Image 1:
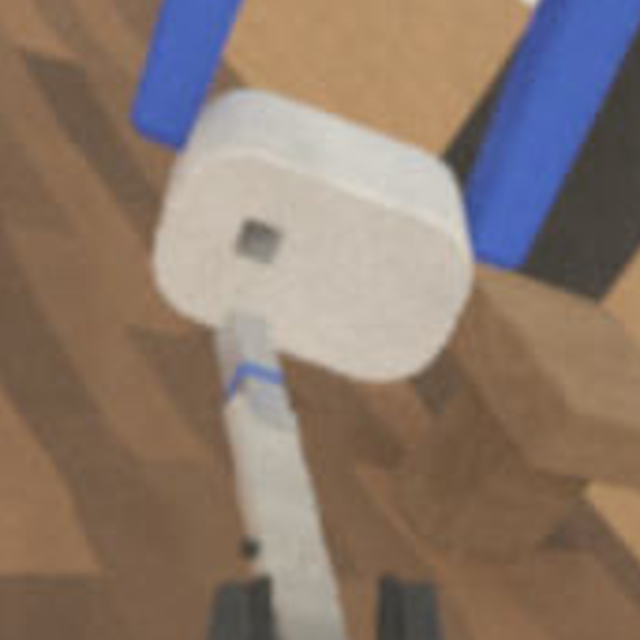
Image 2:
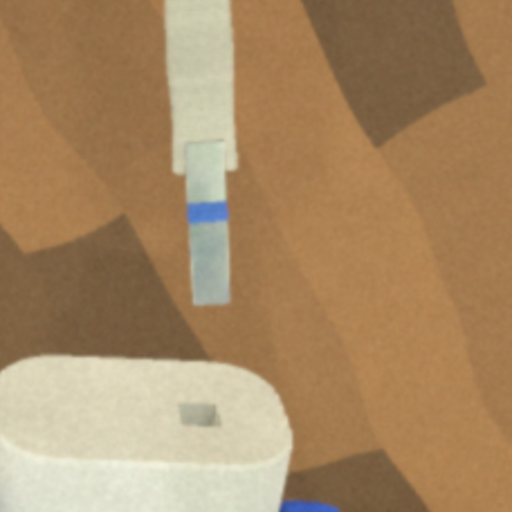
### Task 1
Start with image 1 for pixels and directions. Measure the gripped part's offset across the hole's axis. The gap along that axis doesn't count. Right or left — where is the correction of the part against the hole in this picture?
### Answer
Right

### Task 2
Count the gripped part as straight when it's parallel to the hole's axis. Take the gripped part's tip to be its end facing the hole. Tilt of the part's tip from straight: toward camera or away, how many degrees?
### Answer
Toward, 3°

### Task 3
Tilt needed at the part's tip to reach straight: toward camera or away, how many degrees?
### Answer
Away, 3°

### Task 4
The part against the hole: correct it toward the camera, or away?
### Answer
toward the camera

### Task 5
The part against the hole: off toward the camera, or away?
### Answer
away

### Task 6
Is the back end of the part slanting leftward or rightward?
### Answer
It slants rightward.
